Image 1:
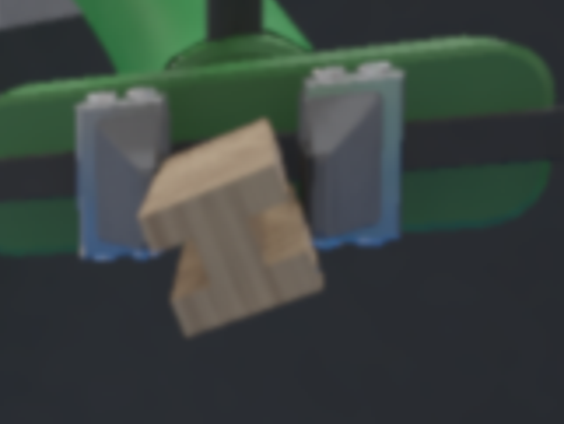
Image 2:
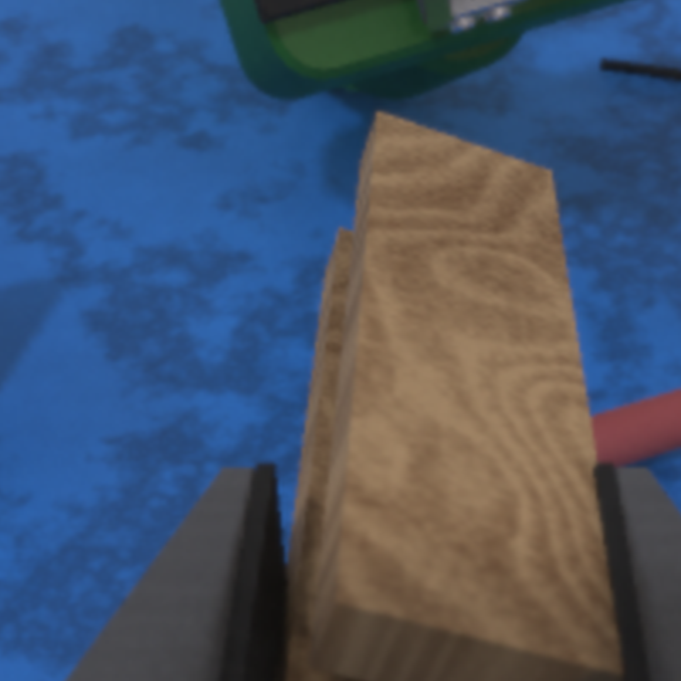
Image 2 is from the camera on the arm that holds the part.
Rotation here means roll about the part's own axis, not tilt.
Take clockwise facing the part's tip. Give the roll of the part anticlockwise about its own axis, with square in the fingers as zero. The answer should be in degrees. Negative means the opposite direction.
19
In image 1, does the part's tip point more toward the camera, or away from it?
toward
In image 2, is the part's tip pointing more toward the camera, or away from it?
away
